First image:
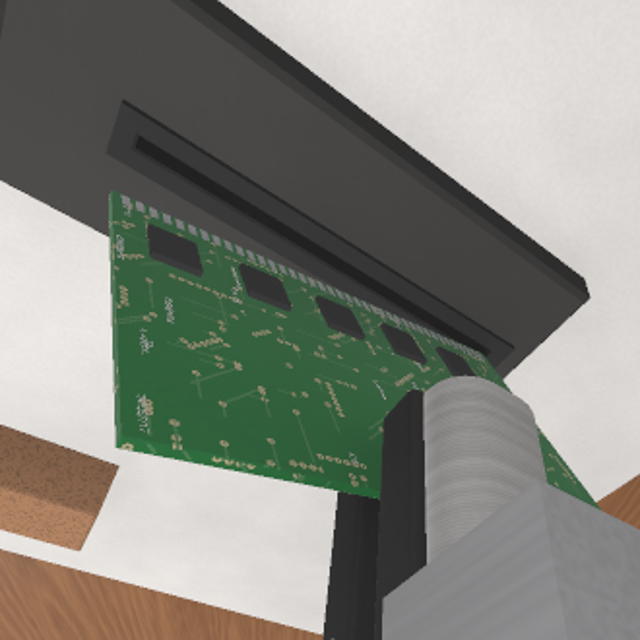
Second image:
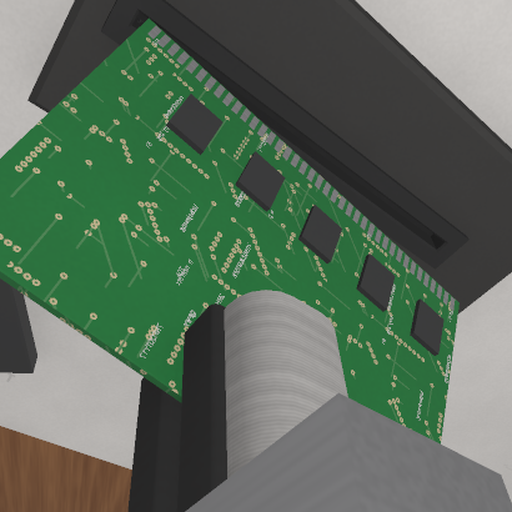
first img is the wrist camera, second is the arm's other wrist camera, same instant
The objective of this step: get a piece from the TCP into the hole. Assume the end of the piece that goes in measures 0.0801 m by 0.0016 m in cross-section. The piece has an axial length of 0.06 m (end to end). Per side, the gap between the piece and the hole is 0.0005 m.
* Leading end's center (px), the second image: (318, 178)

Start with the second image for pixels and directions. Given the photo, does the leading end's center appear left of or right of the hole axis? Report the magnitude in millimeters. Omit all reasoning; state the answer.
0.2 mm left
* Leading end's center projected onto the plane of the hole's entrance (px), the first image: (340, 264)
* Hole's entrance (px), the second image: (312, 151)
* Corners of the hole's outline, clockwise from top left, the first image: (144, 140), (488, 350), (482, 357), (139, 152)
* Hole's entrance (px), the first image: (339, 265)
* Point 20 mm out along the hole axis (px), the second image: (327, 204)
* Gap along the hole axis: 10.2 mm
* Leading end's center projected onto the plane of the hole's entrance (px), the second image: (311, 152)
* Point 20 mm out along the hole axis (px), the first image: (329, 324)
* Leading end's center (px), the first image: (335, 292)
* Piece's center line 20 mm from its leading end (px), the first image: (364, 347)

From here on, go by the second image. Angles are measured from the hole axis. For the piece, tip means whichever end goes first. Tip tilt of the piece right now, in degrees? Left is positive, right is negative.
-21°

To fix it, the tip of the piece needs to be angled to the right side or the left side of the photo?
It needs to be angled to the left side.
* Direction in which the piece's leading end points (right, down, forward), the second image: [0.30, -0.74, 0.60]
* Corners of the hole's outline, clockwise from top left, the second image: (144, 16), (443, 241), (434, 249), (136, 29)
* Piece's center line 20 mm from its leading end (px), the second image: (291, 240)

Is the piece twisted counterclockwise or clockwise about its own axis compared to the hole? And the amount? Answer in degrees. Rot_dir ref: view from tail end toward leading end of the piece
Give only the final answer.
0°

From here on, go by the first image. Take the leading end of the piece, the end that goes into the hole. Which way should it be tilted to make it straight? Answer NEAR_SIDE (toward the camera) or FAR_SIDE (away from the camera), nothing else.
NEAR_SIDE

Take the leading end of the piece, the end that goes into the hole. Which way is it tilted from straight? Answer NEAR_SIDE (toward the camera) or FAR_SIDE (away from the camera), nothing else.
FAR_SIDE

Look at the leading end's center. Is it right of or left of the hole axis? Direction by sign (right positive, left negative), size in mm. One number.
0.1

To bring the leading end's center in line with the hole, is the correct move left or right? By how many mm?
0.1 mm left
